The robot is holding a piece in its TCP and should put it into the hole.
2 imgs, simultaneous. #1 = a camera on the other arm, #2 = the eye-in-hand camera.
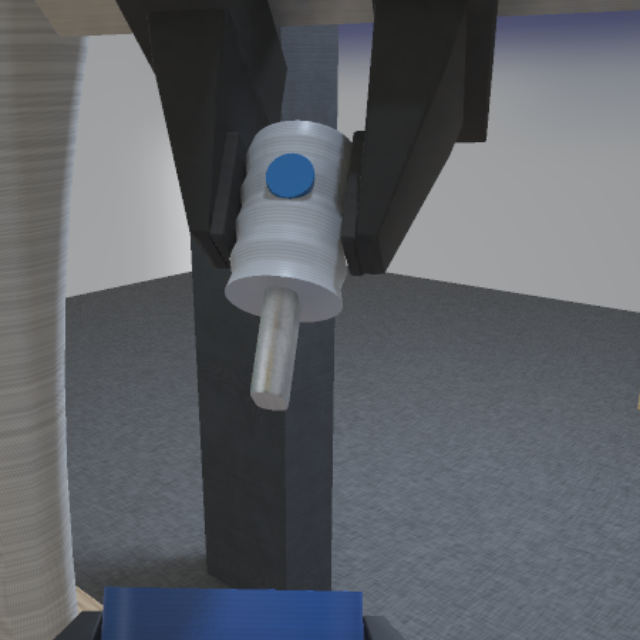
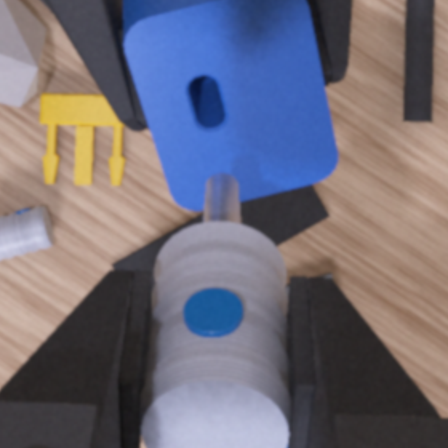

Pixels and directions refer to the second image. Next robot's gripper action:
Tilt the piece's rear end 7° right, pivoting on its leading end. Turn it 10° counterclockwise, as seen from its rear end. Then slide it straight in.

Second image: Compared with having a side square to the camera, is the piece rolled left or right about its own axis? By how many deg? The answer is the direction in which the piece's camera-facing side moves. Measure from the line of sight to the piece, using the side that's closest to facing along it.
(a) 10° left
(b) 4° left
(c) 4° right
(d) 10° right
b

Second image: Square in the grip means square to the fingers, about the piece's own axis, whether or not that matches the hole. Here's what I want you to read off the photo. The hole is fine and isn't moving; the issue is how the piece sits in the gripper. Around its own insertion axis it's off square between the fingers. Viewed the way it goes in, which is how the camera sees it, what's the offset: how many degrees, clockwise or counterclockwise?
4 degrees counterclockwise

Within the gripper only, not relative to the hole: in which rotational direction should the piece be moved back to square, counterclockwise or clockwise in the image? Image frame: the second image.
Clockwise
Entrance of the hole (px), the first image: (267, 590)
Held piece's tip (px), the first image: (269, 401)
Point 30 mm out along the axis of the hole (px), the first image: (269, 384)
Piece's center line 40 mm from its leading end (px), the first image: (303, 158)
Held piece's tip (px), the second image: (223, 200)
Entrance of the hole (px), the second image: (207, 103)
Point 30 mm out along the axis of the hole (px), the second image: (224, 211)
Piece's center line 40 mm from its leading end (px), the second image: (215, 426)
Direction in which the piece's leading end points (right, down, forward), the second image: [0.02, -0.49, 0.87]
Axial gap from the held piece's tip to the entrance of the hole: 27.4 mm
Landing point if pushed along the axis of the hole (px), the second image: (207, 103)
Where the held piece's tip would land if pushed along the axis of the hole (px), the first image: (267, 590)

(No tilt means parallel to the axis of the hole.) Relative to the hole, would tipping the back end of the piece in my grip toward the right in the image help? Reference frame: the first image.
No

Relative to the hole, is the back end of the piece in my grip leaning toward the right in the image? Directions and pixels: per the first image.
Yes
